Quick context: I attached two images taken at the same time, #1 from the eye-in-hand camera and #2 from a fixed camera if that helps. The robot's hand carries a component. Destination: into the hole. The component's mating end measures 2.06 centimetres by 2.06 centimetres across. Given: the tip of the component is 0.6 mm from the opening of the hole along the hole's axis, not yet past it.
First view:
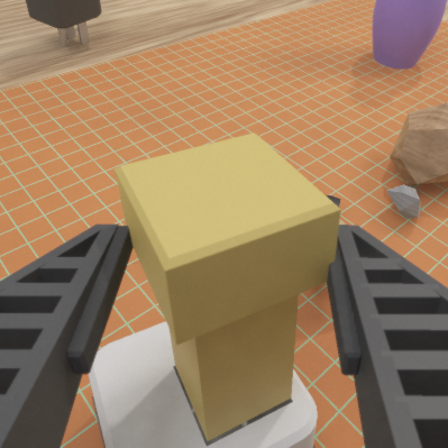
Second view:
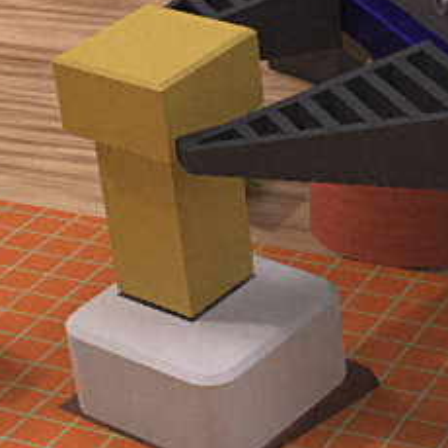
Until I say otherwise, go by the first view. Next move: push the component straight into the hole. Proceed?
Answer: Yes. It's lined up and straight, so slide it straight in.
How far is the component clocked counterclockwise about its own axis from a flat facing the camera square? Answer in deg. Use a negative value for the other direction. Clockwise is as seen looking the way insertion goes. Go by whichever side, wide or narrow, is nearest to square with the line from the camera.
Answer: 22.1
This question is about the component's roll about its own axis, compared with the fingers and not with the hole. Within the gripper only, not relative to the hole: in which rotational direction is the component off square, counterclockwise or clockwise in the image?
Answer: Counterclockwise
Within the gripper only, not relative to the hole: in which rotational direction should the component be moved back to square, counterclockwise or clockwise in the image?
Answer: Clockwise
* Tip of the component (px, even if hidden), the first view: (231, 381)
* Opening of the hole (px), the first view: (231, 383)
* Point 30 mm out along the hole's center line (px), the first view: (227, 295)
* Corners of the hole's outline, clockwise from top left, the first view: (173, 366), (250, 332), (293, 401), (206, 446)
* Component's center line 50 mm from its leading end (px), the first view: (221, 214)
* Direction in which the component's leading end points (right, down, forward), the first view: [0.00, 0.83, 0.55]
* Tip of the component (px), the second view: (186, 282)
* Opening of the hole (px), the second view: (186, 284)
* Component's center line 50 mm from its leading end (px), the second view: (157, 71)
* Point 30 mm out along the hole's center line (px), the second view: (168, 161)
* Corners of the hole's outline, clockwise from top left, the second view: (116, 294), (181, 249), (257, 274), (192, 322)
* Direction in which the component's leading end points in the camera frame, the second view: [0.16, 0.85, 0.49]
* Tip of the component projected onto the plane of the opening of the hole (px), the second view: (186, 284)
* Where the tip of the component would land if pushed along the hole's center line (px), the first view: (231, 383)
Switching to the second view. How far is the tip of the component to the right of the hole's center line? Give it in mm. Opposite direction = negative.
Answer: -0.1
